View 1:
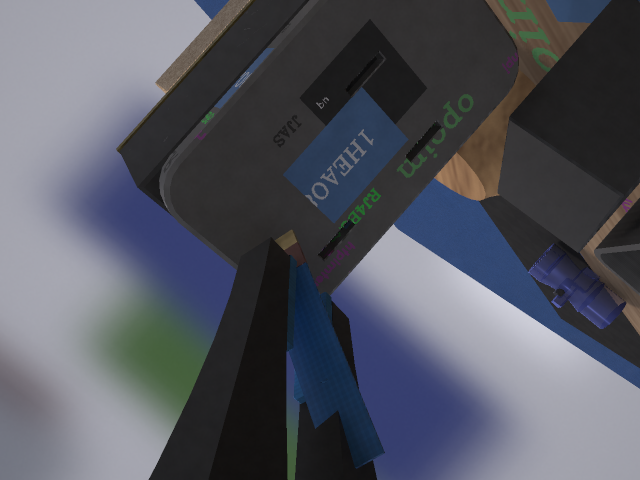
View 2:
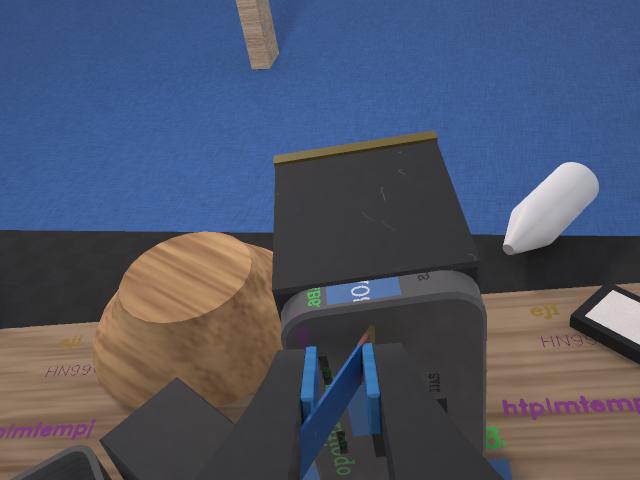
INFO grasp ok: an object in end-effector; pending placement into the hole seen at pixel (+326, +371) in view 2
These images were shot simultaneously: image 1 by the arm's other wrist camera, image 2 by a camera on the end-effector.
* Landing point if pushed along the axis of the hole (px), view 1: (271, 239)
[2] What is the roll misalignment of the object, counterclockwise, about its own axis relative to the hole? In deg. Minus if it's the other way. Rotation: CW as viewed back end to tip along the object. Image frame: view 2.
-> -5
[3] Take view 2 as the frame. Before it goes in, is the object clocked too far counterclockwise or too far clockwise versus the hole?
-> clockwise
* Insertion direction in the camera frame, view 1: [-0.34, -0.27, 0.90]
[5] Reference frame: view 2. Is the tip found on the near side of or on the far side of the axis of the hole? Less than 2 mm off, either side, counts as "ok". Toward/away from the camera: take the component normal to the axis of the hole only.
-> Near side
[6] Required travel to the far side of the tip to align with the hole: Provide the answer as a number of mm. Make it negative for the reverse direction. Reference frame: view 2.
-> +11.1
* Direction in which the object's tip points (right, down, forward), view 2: [0.38, -0.32, 0.87]
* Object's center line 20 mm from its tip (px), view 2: (344, 388)
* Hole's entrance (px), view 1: (337, 239)
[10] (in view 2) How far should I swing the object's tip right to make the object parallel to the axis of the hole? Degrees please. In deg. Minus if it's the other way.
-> -22
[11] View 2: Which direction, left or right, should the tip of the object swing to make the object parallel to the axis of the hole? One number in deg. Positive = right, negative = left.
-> -22
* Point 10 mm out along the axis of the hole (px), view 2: (327, 404)
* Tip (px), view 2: (372, 344)
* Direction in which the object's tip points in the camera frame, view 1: [-0.31, -0.71, 0.64]
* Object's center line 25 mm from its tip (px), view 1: (307, 330)
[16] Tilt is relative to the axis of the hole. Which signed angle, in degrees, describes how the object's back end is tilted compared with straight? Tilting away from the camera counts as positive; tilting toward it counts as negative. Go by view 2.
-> -20°
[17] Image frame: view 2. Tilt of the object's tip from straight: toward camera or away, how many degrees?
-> Away, 20°
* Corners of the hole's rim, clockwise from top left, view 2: (318, 357), (326, 356), (333, 385), (325, 386)
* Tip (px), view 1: (274, 242)
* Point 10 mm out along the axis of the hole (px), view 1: (354, 251)
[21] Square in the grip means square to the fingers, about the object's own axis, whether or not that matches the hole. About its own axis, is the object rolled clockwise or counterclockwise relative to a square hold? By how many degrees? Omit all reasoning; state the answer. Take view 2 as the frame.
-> 4 degrees clockwise
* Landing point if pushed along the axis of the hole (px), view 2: (371, 337)
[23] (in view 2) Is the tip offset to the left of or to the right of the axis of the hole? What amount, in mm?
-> 12.0 mm right
